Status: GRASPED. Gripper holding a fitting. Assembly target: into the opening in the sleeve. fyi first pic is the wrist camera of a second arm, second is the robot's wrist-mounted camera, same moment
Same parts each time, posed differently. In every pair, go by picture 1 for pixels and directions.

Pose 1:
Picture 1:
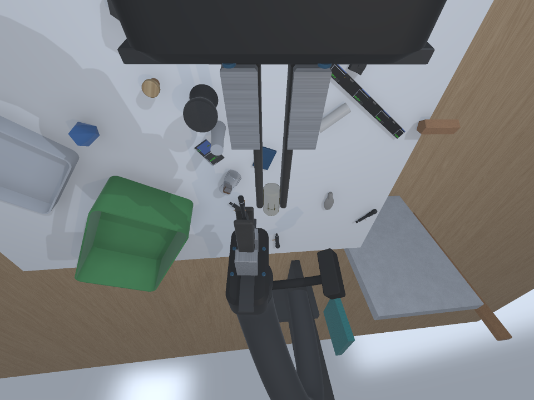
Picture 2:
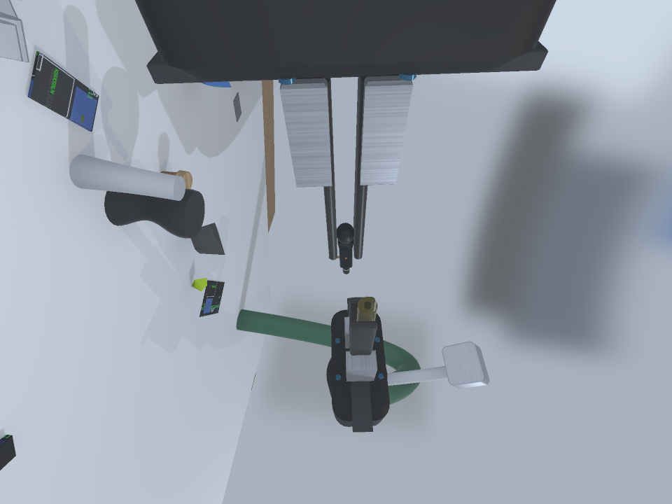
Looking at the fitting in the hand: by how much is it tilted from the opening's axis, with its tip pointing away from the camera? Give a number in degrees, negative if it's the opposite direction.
0
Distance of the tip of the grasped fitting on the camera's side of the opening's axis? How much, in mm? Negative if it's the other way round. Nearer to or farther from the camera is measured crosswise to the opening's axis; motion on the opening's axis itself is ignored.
-15

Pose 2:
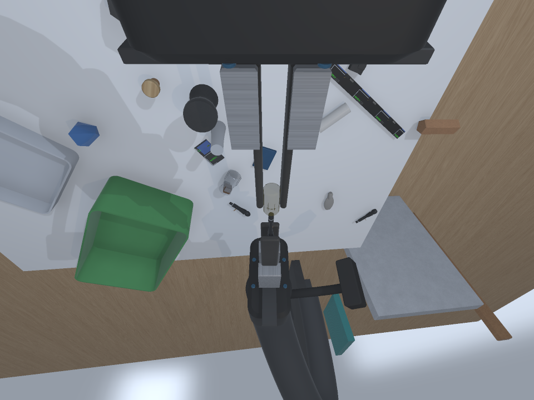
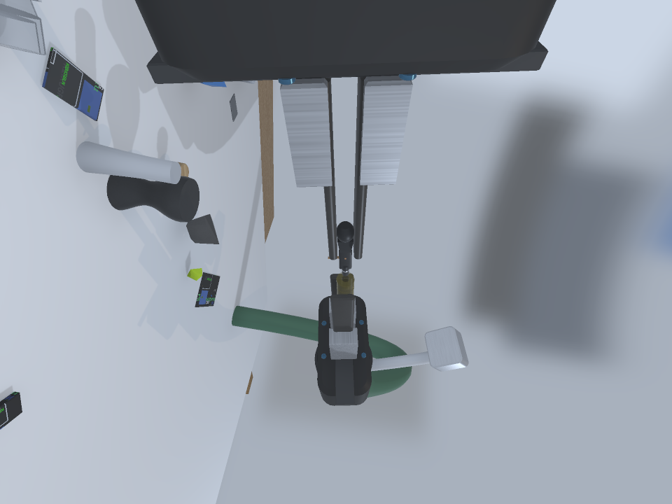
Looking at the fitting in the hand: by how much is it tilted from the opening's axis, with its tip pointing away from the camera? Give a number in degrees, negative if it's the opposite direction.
0
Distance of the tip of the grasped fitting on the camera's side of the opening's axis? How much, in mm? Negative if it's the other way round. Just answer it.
0
